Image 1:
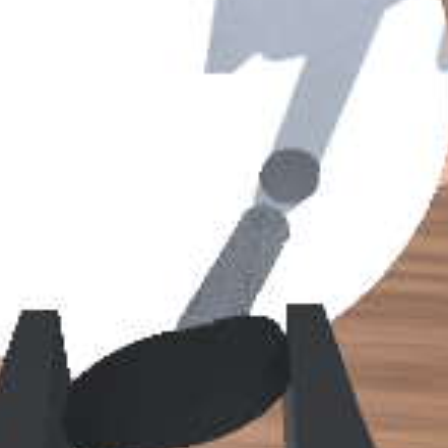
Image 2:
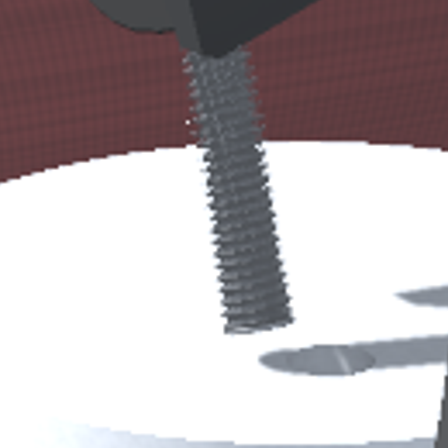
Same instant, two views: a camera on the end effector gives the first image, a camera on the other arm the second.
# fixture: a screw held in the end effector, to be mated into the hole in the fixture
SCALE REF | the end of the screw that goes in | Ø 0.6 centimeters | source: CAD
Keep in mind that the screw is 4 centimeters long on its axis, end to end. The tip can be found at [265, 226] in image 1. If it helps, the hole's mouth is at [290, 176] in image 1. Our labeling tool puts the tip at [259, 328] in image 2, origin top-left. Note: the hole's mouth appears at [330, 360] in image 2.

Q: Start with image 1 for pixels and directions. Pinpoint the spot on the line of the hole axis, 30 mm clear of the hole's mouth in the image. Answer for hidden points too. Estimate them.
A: [308, 320]

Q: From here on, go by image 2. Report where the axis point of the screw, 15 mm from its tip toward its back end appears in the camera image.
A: [229, 140]

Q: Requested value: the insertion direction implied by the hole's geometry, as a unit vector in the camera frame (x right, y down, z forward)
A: [0.03, 0.91, 0.42]

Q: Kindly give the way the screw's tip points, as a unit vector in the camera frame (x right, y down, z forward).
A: [0.17, 0.97, 0.16]

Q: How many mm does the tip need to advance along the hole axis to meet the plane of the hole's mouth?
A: 3 mm

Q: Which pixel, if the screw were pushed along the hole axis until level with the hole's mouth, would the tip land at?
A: [259, 361]

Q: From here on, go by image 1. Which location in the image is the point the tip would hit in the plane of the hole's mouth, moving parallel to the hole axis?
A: [264, 214]

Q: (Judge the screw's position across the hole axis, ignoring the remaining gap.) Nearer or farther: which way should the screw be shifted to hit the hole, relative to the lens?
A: Nearer

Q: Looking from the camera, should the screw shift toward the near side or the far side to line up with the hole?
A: Near side

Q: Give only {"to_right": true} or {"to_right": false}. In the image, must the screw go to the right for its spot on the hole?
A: {"to_right": true}

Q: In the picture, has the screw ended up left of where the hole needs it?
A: Yes

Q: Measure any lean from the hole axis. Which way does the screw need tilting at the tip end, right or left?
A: Left
